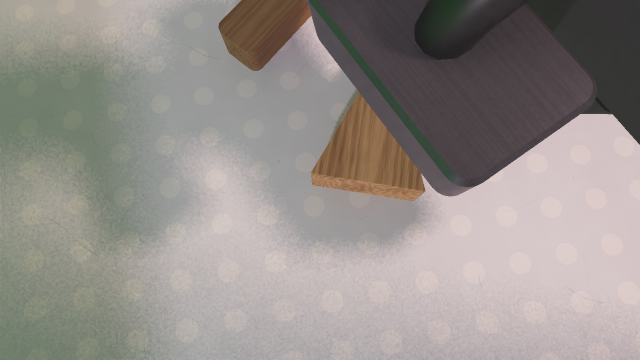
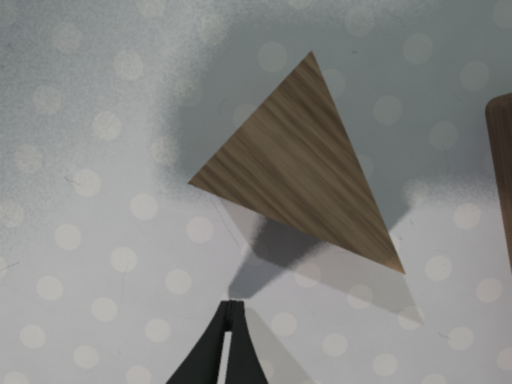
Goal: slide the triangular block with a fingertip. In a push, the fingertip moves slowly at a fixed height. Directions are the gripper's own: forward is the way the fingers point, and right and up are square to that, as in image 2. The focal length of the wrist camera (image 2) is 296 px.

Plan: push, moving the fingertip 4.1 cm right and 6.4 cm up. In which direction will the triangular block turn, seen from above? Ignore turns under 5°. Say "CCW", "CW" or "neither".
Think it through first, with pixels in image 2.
The push goes from (232, 304) to (328, 167).
In image 2, it goes mostly up.
The center of mass is at (297, 170). Projected to the push's height, it's at (293, 168).
The push's line passes right of the center of mass.
Pushing up, right of the center of mass, turns it counterclockwise.
Answer: CCW
